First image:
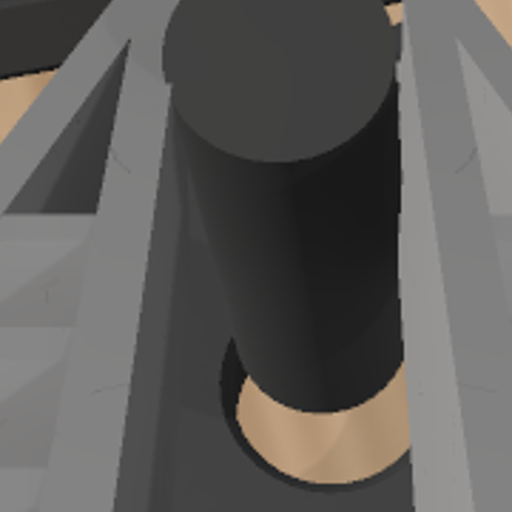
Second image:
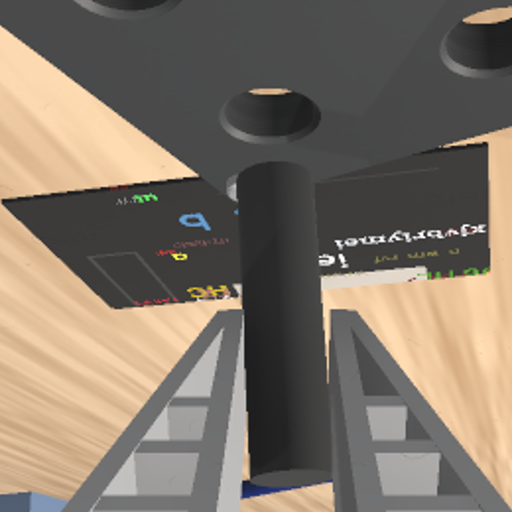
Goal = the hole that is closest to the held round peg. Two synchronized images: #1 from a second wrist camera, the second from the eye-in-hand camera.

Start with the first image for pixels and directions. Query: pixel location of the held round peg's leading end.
(322, 329)
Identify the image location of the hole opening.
(331, 383)
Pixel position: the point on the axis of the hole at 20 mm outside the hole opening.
(329, 282)
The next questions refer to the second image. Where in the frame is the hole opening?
(270, 117)
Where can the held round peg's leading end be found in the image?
(274, 180)
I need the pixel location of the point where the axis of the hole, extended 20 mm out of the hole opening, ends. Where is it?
(272, 250)
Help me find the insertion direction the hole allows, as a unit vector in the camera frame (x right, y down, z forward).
[-0.02, -0.95, 0.32]
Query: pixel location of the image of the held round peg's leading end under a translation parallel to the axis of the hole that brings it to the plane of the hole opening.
(273, 120)
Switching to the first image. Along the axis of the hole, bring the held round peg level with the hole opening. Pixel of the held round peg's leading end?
(323, 374)
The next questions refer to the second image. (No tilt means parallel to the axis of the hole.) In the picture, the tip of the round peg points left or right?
left
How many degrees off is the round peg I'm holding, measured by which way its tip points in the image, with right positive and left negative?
-2°
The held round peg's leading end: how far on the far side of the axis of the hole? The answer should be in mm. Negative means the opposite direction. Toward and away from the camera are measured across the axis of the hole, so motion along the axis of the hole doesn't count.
0.6
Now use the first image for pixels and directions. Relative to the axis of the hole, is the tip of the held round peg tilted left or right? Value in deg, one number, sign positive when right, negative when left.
2
